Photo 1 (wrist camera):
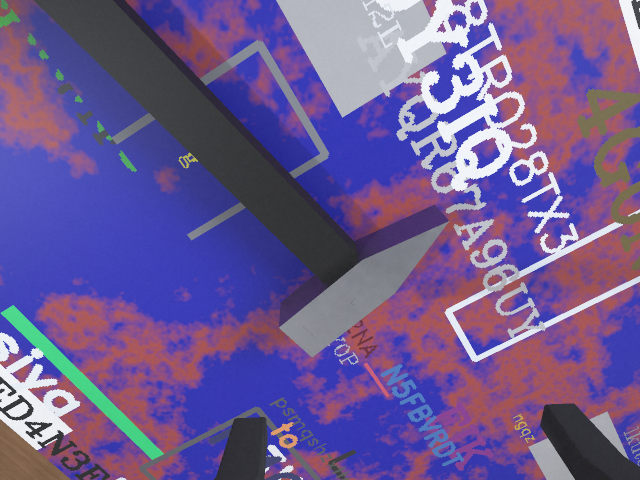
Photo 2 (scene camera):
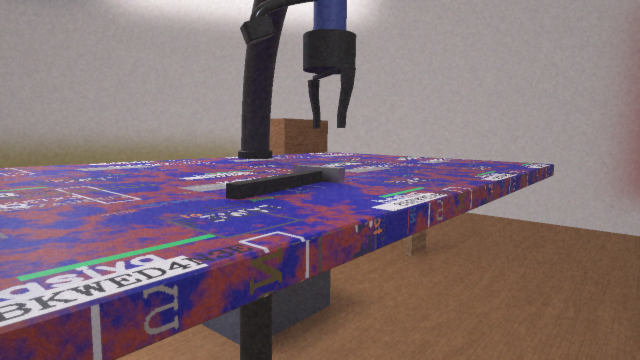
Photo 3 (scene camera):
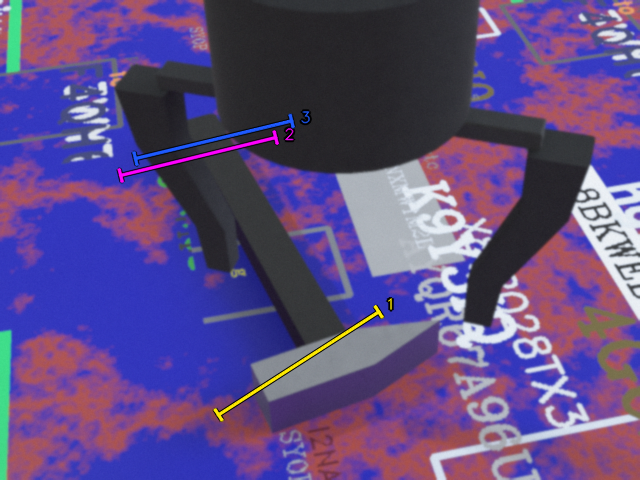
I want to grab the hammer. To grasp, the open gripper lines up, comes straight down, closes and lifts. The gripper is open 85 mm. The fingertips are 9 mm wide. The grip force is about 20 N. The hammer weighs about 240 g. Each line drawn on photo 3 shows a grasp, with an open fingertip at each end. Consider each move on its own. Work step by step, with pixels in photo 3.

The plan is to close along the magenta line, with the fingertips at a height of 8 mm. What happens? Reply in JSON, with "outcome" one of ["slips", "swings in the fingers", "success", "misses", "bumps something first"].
Open fingertips: (120, 175) and (275, 137)
Way in: clear.
The fingers overlap it by 7 mm from their tips.
Width at the pads: 18 mm
Once gripped, the pads press on it about 5° from head-on.
Weight: about 240 g
Center of mass: (323, 351), 153 mm horizontally from the middle of where it's gripped
That's more twist than the pads can resist.
Answer: {"outcome": "swings in the fingers"}

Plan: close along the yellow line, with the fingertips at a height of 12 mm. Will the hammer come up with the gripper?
Open fingertips: (218, 414) and (378, 311)
Way in: clear.
The fingers overlap it by 9 mm from their tips.
Width at the pads: 48 mm
Once gripped, the pads press on it about 15° from head-on.
Weight: about 240 g
Center of mass: (323, 351), 12 mm horizontally from the middle of where it's gripped
The pads can hold that.
Answer: Yes.
